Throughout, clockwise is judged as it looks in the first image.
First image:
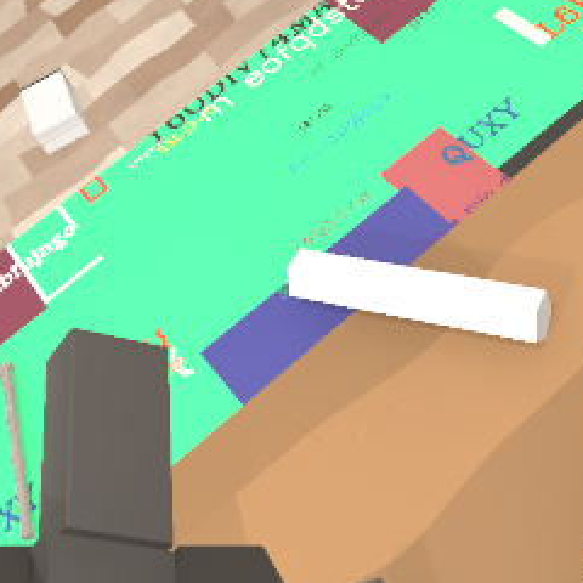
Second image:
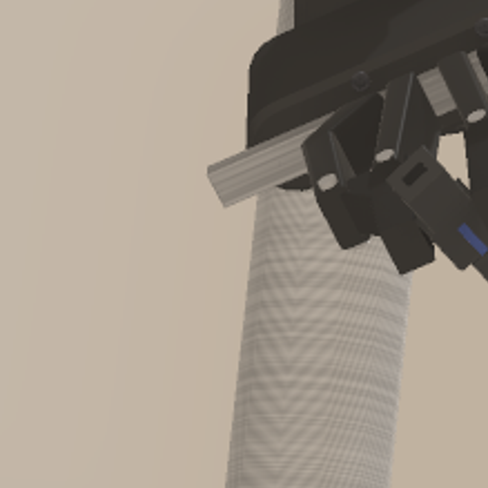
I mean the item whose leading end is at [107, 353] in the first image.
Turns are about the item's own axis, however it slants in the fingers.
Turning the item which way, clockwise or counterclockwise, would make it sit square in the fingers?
counterclockwise
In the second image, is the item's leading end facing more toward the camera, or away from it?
toward
